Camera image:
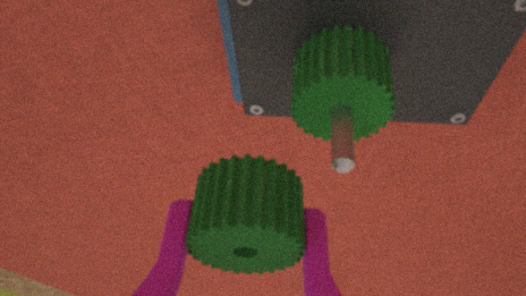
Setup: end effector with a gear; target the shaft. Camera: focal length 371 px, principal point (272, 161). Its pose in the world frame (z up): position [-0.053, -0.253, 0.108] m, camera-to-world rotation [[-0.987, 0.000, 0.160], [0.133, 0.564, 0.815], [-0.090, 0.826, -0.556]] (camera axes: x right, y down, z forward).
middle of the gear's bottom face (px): (250, 186)
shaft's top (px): (342, 169)
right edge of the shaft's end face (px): (349, 169)
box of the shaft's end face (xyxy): [335, 165, 349, 173]
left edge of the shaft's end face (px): (336, 168)
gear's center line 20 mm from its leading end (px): (245, 251)
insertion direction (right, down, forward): [0.09, -0.83, 0.56]
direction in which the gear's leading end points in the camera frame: [0.03, -0.79, 0.61]
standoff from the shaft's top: 1.6 mm
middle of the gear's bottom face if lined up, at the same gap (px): (342, 174)
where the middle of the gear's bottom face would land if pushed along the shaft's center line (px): (250, 182)
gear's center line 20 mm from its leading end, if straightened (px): (240, 252)

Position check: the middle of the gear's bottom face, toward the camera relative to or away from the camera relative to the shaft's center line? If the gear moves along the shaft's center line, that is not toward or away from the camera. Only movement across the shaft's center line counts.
away

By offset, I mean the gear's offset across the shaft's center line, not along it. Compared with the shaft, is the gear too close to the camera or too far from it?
Too far

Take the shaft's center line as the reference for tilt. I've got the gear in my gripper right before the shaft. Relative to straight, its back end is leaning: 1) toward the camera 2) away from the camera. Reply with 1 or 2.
1

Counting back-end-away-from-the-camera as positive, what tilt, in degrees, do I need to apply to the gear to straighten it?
3.8 degrees

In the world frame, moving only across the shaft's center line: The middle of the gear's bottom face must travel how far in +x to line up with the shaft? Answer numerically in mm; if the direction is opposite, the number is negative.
-26.5

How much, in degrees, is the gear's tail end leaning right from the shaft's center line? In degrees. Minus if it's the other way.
3.7

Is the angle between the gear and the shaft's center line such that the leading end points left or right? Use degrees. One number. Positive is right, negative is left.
-3.7

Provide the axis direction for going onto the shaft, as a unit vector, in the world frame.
[0.00, 0.00, -1.00]

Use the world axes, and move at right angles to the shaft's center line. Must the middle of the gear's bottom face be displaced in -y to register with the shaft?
yes

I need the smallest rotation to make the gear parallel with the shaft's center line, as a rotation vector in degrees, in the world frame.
[-3, 4, 0]

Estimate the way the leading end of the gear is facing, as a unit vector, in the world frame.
[0.07, 0.06, -1.00]
